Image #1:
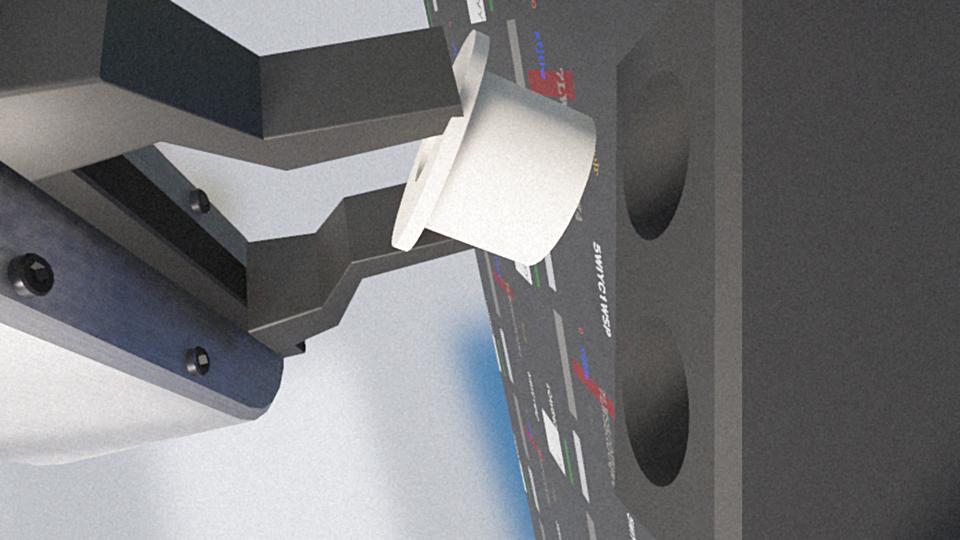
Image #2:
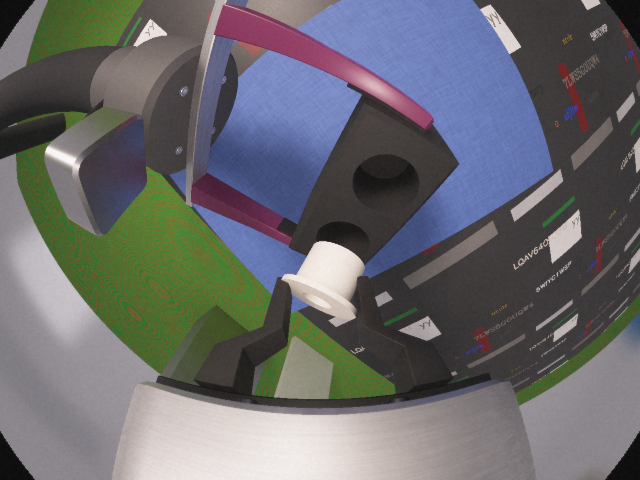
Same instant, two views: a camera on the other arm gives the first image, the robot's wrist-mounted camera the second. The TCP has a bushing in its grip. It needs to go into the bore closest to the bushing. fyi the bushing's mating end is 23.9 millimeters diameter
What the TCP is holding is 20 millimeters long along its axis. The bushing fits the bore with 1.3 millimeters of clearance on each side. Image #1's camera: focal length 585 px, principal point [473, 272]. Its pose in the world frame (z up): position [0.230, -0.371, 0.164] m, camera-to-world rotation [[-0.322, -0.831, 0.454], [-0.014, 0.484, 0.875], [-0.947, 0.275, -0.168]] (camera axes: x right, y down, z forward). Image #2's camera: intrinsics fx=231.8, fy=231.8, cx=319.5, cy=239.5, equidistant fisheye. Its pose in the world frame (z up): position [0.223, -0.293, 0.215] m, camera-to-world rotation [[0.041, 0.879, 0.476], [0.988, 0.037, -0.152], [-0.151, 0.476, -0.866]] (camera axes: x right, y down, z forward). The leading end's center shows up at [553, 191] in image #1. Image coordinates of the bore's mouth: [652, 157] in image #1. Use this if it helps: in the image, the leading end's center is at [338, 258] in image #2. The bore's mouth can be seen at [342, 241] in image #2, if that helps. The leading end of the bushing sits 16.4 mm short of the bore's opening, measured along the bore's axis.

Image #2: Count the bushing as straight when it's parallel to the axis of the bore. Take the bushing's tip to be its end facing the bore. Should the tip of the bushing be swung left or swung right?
It should be swung left.

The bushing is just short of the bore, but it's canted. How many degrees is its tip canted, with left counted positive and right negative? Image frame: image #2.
-14°

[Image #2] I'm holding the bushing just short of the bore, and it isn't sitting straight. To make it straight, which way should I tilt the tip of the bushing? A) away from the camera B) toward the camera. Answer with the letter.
A

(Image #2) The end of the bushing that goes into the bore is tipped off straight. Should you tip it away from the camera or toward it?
away

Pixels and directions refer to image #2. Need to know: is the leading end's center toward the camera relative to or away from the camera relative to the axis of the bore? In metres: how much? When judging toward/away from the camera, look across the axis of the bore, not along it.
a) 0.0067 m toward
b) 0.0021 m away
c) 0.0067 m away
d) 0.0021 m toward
a
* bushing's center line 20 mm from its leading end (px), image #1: [430, 141]
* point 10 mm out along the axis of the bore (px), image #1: [590, 155]
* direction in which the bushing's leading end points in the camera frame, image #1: [0.92, 0.33, 0.23]
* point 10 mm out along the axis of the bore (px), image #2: [339, 257]
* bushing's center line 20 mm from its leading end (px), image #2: [316, 300]
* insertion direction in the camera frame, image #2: [0.20, -0.71, 0.68]
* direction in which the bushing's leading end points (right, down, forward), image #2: [0.44, -0.78, 0.43]
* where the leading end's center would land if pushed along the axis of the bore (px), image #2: [343, 232]
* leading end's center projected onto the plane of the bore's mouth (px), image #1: [658, 193]

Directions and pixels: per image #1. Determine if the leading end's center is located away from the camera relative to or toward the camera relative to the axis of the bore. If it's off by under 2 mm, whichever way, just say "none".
toward

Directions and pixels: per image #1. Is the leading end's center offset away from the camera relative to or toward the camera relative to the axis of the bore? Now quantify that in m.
toward, 0.0037 m
